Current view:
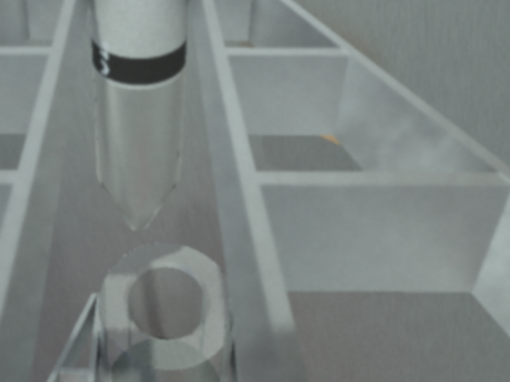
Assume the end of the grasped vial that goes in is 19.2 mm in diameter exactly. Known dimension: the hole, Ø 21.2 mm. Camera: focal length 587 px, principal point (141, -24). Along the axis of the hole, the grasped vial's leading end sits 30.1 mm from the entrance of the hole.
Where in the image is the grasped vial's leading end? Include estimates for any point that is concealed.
(138, 223)
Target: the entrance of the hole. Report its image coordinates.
(166, 298)
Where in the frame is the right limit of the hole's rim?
(206, 300)
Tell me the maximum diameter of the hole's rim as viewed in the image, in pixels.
79
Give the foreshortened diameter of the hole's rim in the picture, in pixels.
72
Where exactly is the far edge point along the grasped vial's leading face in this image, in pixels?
(139, 215)
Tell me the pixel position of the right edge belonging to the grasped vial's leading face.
(148, 223)
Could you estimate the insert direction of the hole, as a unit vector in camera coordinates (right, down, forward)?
[0.00, 0.91, 0.42]
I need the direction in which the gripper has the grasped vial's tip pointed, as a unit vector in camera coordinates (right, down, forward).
[0.00, 0.90, 0.44]
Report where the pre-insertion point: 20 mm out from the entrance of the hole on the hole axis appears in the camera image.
(168, 245)
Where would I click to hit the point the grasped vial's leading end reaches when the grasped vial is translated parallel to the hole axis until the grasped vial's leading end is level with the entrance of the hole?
(138, 306)
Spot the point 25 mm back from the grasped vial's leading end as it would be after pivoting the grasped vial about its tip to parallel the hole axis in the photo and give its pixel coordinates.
(138, 141)
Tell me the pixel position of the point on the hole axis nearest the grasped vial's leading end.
(169, 215)
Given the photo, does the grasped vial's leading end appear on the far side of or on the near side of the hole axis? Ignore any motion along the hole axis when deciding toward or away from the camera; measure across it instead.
near side
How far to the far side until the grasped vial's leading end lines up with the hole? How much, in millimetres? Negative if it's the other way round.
2.5
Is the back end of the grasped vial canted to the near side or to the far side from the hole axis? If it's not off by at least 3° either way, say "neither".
neither
